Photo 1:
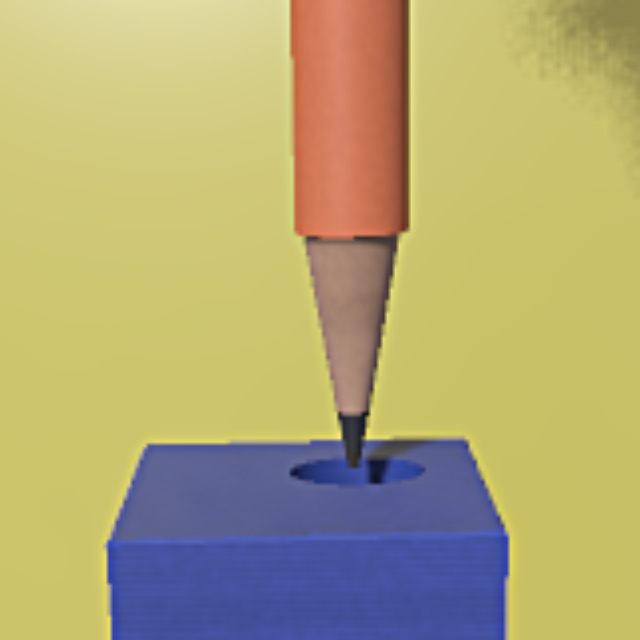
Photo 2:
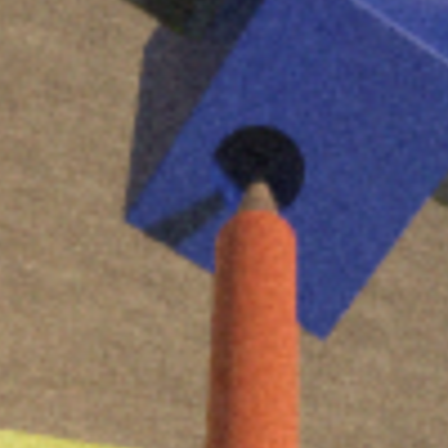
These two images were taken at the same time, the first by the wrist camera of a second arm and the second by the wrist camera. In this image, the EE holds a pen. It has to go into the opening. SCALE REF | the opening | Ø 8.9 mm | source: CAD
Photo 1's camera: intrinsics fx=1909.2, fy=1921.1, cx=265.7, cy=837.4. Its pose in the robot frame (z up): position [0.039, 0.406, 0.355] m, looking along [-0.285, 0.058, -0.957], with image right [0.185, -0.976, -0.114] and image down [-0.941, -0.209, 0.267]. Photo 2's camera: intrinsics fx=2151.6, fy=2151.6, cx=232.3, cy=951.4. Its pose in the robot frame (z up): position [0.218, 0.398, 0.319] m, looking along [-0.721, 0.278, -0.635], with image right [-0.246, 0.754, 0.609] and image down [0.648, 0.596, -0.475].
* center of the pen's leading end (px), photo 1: (353, 467)
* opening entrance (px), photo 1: (357, 470)
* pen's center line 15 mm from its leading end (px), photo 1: (351, 227)
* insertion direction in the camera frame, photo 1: [0.03, 0.93, 0.38]
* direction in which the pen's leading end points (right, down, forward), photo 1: [0.03, 0.93, 0.38]
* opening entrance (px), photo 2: (257, 171)
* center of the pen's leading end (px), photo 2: (257, 176)
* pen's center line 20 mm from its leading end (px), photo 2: (255, 277)
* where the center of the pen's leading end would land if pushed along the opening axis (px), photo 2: (257, 175)
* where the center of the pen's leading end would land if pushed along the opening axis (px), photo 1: (353, 470)
